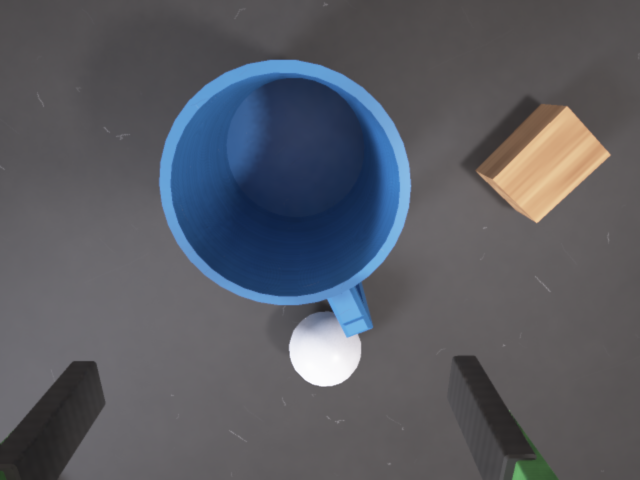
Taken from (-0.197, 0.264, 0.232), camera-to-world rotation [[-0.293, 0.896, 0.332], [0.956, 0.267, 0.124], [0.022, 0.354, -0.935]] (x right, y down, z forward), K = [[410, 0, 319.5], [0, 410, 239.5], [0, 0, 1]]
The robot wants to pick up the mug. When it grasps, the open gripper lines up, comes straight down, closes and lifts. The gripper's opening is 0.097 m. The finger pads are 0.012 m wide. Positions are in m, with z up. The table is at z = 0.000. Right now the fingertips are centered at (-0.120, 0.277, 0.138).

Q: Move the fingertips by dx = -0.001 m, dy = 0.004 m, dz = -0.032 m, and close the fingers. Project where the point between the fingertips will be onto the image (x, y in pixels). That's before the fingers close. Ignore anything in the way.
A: (294, 318)

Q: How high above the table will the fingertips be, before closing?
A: 0.106 m

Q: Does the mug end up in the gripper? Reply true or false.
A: false
